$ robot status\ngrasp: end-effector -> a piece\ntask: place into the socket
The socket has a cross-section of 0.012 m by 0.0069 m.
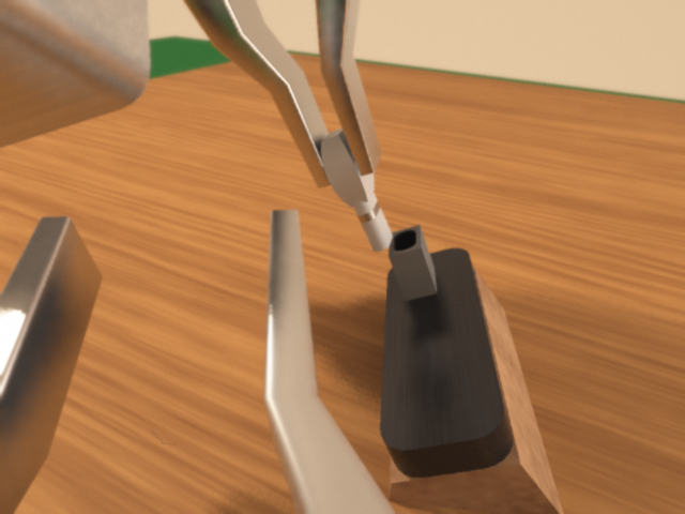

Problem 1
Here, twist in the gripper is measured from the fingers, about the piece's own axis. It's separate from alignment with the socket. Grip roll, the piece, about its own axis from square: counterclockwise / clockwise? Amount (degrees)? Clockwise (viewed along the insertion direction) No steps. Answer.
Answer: clockwise, 0.2 degrees
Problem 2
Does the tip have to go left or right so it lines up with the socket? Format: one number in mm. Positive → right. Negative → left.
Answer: 7
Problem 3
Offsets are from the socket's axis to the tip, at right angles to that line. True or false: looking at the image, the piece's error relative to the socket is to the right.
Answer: False
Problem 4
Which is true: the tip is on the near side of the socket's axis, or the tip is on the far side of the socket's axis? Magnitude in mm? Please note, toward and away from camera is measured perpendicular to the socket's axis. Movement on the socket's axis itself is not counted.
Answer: 0 mm
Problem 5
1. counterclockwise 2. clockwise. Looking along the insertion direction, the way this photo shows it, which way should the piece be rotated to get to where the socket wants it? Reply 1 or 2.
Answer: 1
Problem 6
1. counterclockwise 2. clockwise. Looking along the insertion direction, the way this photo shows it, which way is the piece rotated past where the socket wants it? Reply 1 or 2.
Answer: 2
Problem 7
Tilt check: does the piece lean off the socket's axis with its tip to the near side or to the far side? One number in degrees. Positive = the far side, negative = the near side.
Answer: -5.0
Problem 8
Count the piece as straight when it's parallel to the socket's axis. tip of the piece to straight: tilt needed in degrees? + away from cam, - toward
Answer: +5.0°
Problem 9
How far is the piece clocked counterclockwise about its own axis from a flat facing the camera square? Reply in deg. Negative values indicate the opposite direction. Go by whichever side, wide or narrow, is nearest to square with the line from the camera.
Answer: -19.8
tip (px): (383, 243)
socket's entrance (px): (404, 240)
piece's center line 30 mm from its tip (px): (343, 155)
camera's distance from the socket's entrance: 15.8 cm
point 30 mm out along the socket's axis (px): (373, 151)
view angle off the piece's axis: 68.7 degrees
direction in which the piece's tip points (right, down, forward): [0.41, 0.84, 0.35]
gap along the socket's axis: 1 mm
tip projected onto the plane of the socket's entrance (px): (384, 247)
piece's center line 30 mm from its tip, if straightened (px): (349, 155)
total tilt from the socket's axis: 6.0 degrees
